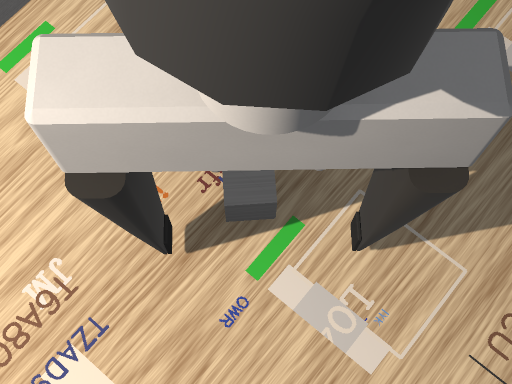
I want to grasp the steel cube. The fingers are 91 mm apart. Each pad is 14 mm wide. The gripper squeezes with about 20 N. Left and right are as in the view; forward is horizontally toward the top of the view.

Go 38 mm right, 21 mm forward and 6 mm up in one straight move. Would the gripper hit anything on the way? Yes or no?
Yes
